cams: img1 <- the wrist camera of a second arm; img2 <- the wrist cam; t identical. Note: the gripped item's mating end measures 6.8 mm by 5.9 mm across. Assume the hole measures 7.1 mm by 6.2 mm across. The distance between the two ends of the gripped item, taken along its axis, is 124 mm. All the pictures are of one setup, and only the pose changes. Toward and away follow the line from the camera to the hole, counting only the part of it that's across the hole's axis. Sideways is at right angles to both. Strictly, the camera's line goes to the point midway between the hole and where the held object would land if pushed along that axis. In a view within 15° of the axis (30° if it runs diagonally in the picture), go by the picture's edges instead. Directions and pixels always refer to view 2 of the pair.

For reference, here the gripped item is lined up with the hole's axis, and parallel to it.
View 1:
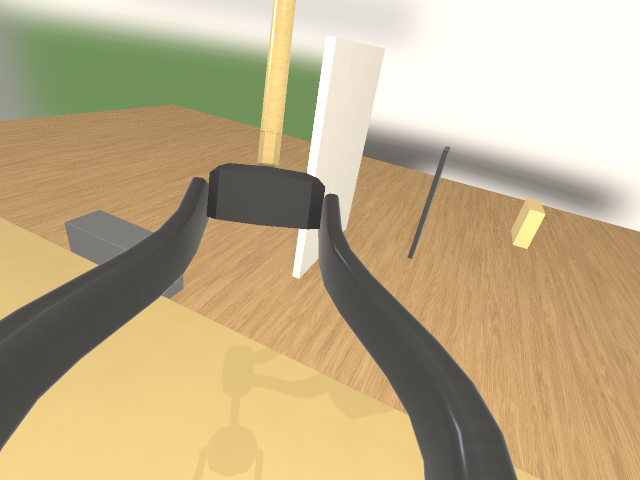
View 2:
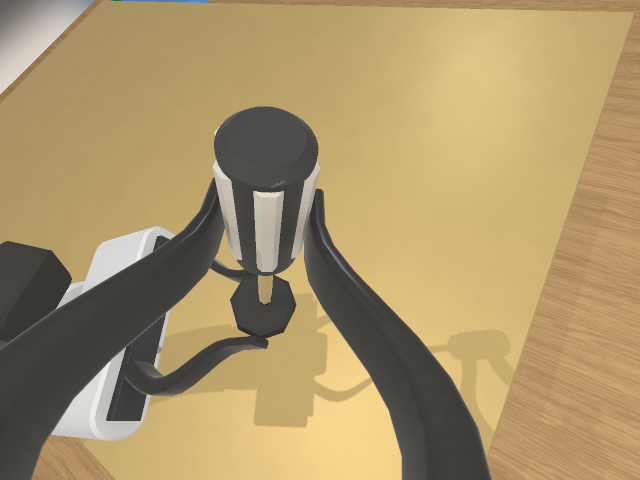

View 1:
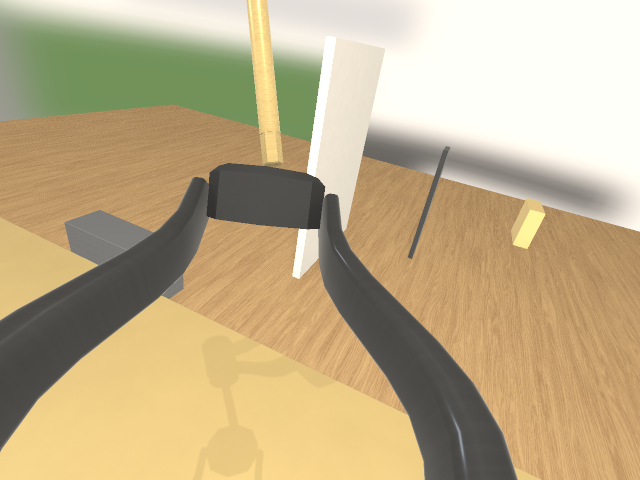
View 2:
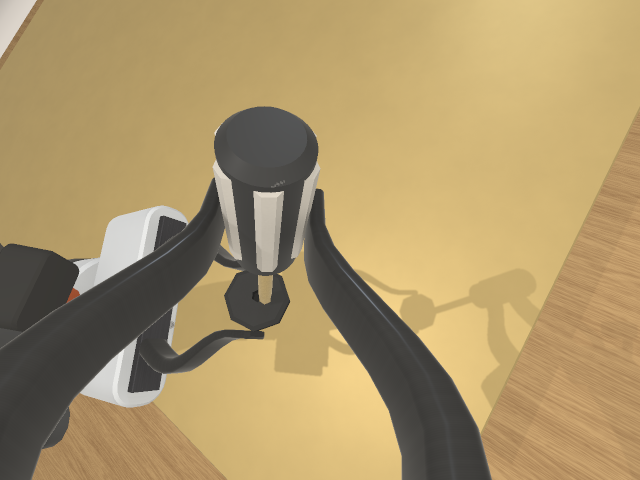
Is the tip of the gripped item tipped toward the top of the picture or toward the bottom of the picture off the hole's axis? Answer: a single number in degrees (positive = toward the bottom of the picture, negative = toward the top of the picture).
+11.5
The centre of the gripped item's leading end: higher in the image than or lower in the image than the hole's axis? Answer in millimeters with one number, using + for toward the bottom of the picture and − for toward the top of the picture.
+1.8
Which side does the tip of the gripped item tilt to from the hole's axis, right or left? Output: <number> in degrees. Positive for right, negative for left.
-5.1
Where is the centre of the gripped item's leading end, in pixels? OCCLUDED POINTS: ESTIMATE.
[265, 298]
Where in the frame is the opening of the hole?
[258, 295]
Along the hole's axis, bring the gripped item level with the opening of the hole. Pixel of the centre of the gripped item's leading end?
[265, 299]

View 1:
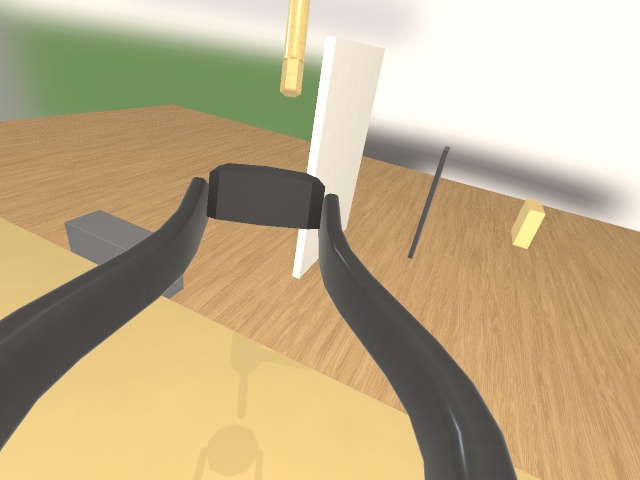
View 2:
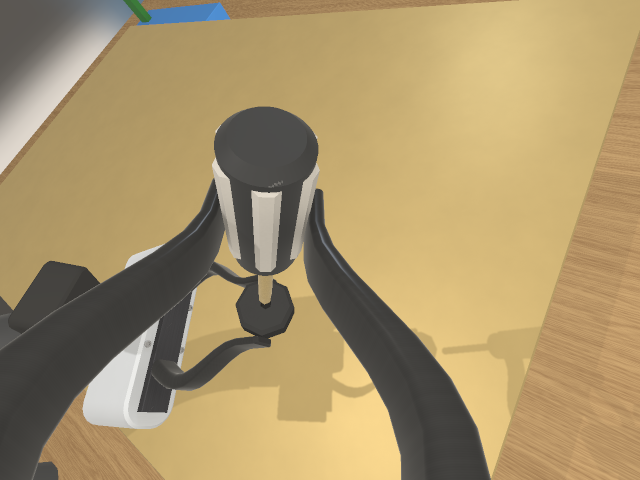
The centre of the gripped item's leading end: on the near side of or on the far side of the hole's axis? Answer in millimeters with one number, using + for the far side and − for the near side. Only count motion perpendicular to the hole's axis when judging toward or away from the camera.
-5.2
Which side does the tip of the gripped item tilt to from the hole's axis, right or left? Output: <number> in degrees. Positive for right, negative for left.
-5.3
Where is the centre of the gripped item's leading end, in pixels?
[265, 298]
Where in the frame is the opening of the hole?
[265, 303]
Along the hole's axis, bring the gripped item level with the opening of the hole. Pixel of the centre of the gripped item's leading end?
[269, 311]

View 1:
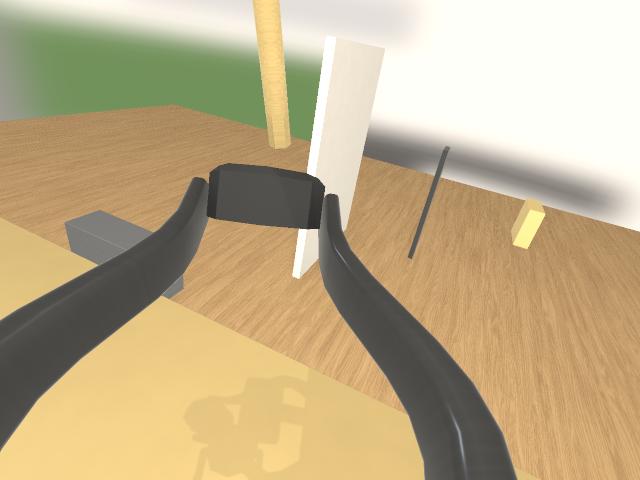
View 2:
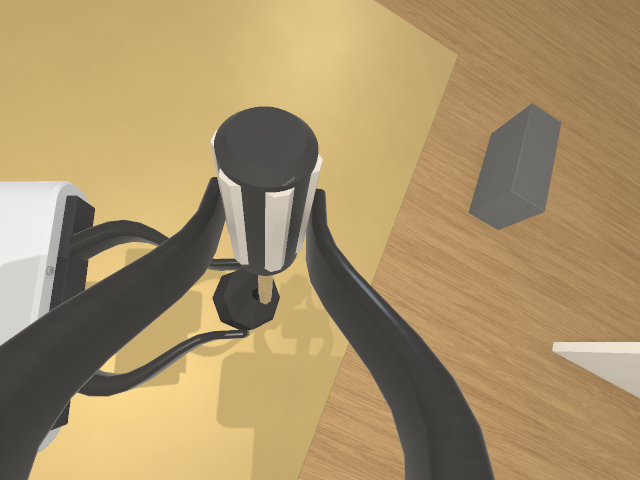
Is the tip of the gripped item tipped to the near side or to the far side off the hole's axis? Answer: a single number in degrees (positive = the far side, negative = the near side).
+29.7
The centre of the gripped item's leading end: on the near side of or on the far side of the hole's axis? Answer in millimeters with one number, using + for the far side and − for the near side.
-0.8
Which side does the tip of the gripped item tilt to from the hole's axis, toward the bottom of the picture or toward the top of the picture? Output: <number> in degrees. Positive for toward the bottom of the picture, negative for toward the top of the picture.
+17.0
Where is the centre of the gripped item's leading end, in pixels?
[265, 298]
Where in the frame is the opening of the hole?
[256, 294]
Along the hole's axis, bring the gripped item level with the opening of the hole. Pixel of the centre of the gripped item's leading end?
[256, 300]

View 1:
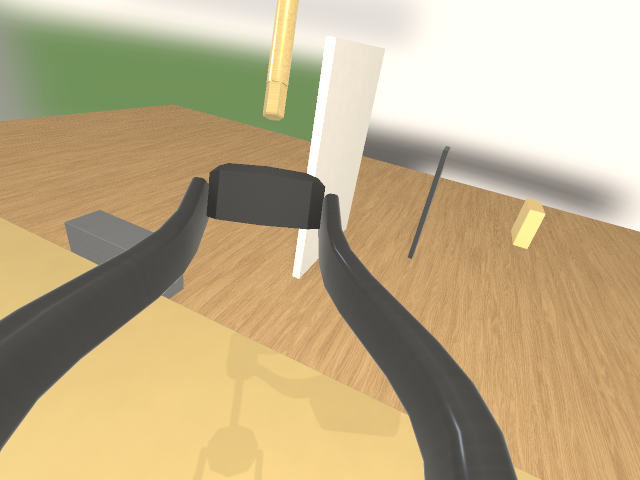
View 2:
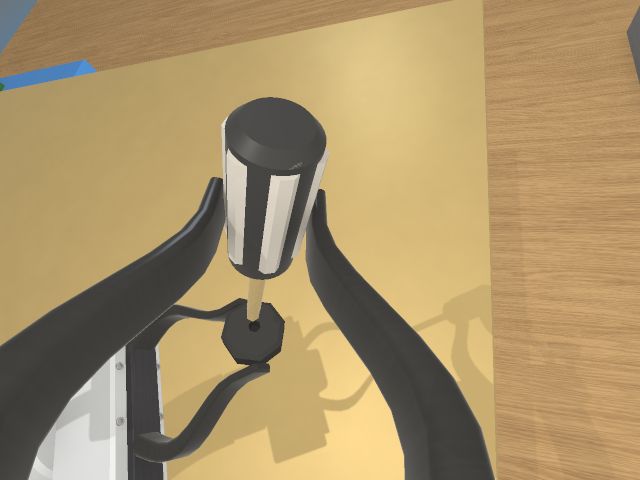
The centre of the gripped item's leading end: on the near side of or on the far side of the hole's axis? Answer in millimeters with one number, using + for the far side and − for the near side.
-0.1
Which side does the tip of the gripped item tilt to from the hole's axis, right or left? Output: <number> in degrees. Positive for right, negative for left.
-5.9
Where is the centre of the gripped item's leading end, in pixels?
[252, 315]
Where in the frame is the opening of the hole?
[254, 326]
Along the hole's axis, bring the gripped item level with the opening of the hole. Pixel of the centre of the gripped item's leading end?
[254, 326]

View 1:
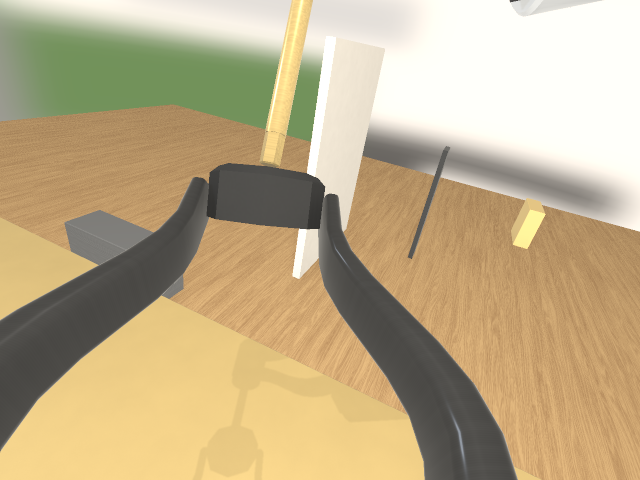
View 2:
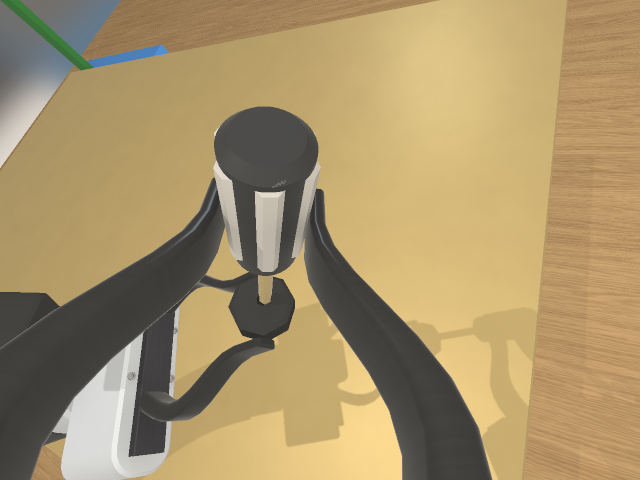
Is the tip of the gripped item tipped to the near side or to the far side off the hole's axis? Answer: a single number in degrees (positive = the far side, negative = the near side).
+6.0
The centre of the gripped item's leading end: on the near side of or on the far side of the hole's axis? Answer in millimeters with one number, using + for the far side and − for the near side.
-0.7
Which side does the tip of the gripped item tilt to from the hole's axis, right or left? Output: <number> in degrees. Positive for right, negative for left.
-4.3
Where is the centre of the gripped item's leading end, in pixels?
[265, 298]
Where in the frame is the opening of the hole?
[262, 299]
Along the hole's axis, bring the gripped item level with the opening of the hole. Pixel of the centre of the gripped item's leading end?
[265, 300]
